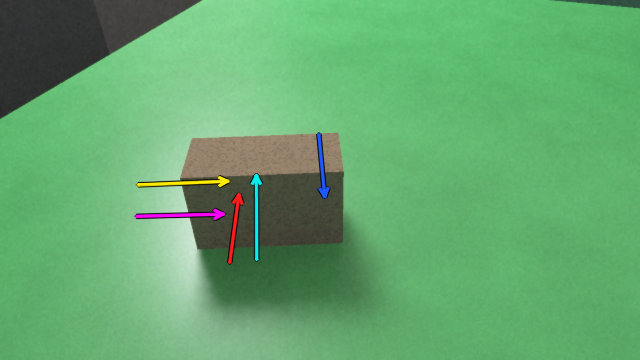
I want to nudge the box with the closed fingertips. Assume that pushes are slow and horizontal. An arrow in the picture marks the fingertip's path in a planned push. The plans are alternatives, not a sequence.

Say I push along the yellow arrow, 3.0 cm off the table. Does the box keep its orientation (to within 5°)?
Yes.

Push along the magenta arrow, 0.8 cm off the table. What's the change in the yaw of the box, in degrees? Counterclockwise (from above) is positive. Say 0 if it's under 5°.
0

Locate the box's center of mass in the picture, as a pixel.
(267, 191)
